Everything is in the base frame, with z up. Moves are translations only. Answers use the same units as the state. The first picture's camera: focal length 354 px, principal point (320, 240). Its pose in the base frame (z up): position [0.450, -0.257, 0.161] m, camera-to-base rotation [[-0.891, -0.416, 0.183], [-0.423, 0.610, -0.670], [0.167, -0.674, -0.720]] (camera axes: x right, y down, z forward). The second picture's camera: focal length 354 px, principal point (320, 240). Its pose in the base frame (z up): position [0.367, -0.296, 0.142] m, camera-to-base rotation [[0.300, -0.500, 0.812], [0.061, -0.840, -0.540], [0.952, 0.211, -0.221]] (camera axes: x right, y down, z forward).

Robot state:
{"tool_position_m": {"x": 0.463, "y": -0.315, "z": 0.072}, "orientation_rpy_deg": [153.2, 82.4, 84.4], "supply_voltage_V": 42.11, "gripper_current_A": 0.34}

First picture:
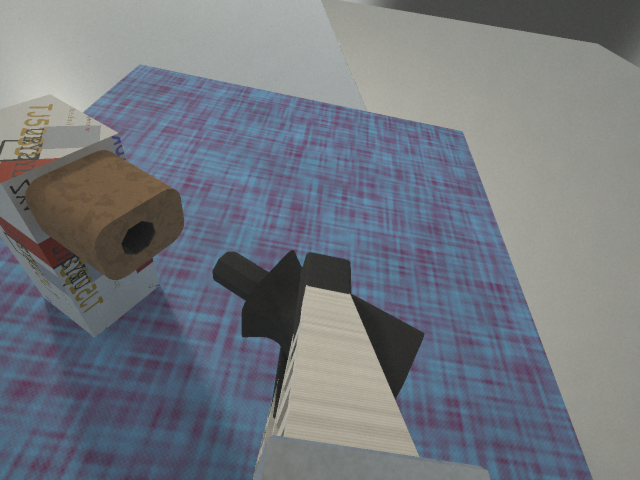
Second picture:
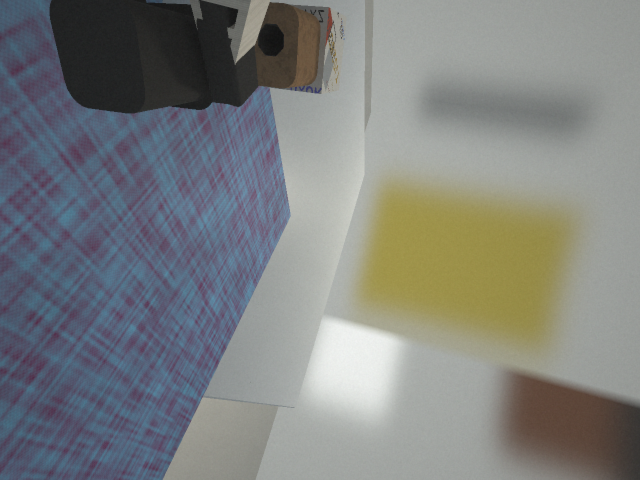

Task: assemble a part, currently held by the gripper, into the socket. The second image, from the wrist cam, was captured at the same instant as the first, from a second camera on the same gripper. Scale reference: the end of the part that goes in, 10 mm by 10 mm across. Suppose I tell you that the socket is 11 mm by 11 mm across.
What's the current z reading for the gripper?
0.072
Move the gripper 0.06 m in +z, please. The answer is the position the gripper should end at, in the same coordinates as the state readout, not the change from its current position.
{"x": 0.463, "y": -0.315, "z": 0.132}
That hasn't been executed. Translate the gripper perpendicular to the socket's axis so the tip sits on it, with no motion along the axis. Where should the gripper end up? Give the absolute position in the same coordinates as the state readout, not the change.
{"x": 0.464, "y": -0.307, "z": 0.072}
